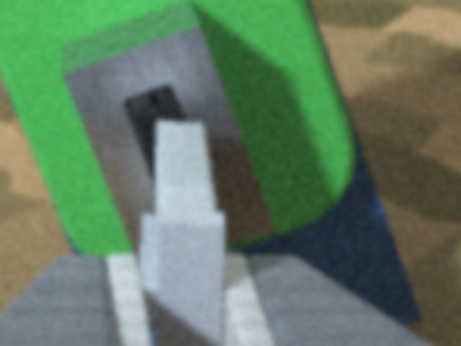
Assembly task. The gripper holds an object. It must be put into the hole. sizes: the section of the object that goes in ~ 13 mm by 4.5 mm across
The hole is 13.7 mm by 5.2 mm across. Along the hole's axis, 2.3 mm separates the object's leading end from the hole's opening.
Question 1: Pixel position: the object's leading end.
(179, 184)
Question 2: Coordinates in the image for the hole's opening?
(170, 153)
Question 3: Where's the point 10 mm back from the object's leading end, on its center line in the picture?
(183, 240)
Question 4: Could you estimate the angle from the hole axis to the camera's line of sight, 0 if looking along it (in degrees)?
25°
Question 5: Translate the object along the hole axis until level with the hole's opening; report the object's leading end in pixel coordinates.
(176, 173)
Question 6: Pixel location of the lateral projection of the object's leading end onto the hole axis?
(172, 163)
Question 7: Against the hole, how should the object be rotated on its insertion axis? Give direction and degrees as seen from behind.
Anticlockwise 21°
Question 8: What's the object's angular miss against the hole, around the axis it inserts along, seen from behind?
21 degrees clockwise
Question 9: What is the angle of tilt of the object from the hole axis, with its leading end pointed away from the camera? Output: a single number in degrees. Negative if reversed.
-1
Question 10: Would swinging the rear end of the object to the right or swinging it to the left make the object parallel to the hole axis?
Right
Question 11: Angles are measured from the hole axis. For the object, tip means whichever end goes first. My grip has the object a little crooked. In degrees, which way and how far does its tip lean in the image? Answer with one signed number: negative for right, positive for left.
-4°
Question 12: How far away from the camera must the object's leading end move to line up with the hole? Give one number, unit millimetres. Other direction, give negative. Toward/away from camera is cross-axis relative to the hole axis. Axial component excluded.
-2.2
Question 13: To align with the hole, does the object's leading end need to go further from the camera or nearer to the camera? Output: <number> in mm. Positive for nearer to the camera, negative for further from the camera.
+2.2
